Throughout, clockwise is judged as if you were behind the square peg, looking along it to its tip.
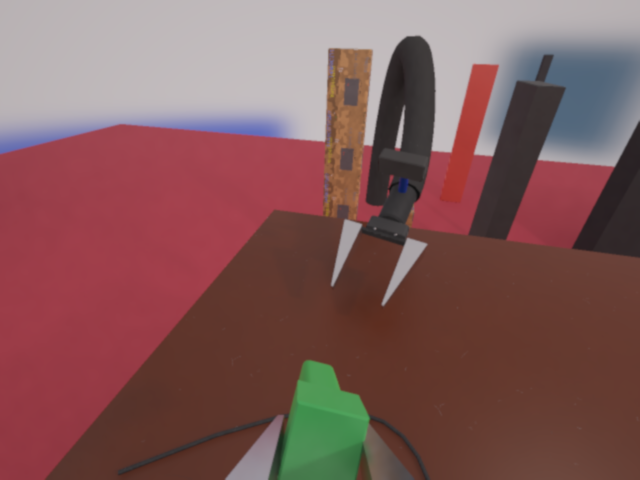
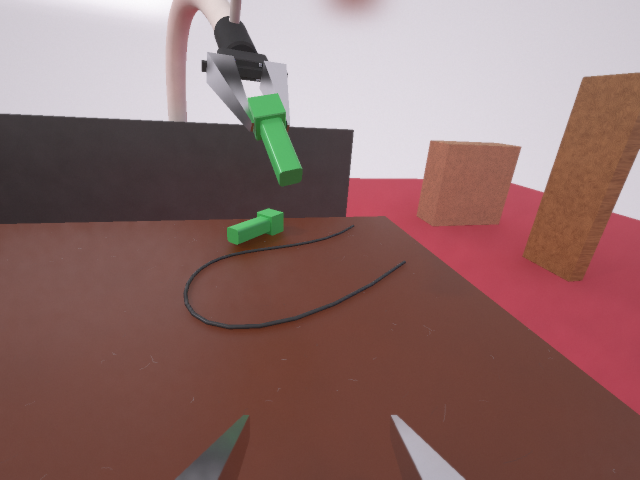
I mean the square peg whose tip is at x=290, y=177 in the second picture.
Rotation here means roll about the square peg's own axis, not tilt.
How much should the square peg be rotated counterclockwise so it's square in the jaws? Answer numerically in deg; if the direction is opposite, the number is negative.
14
